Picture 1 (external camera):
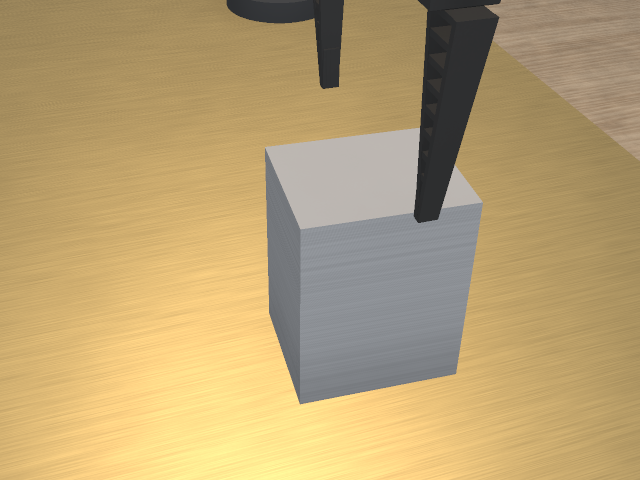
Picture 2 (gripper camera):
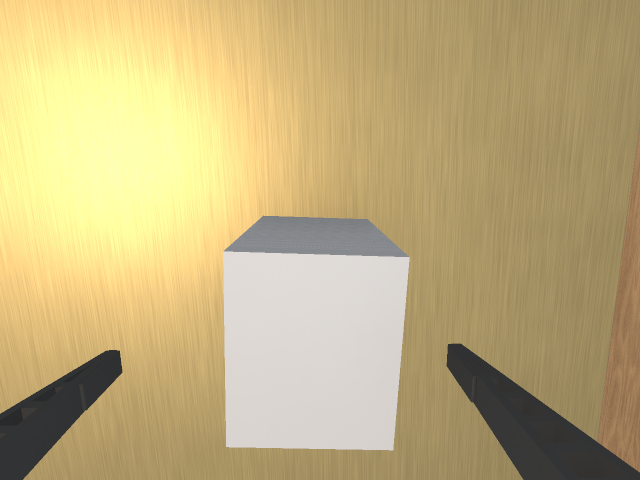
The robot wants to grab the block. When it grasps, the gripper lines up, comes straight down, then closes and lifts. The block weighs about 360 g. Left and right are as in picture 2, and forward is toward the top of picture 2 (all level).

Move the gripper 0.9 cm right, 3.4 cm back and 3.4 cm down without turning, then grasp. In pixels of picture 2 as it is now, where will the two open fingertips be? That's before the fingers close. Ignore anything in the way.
(193, 392) and (435, 387)

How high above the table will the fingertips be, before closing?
6.7 cm

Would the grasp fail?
No.
